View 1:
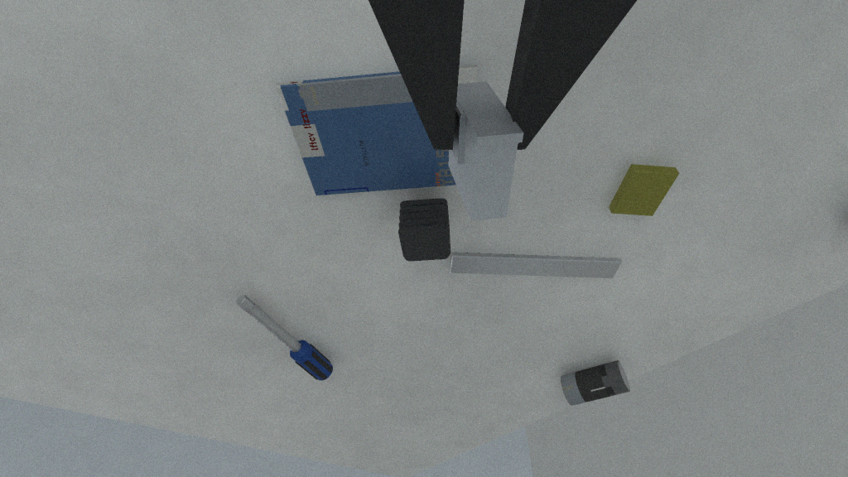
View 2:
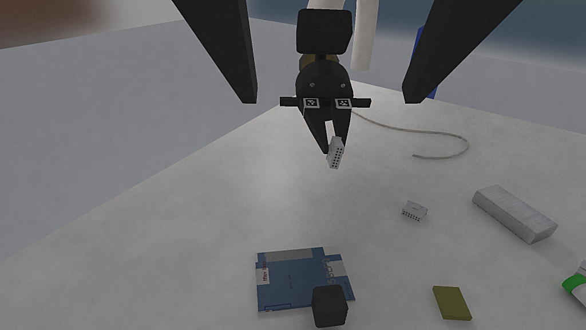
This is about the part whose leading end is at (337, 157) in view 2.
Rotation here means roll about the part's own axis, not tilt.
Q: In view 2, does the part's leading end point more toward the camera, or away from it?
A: Toward

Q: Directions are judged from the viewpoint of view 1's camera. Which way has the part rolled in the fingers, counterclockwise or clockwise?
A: Counterclockwise

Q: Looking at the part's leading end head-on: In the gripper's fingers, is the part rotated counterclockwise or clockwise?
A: Clockwise
